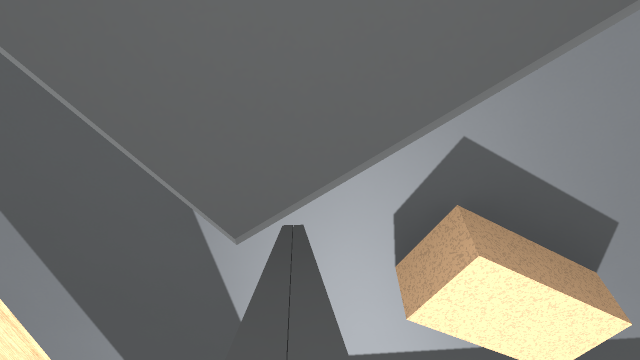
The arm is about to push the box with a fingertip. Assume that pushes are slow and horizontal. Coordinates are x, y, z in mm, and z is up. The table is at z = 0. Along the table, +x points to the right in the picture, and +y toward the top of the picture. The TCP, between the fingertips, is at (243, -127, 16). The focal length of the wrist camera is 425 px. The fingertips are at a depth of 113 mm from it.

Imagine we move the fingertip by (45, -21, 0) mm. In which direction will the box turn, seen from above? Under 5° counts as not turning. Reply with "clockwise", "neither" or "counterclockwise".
neither
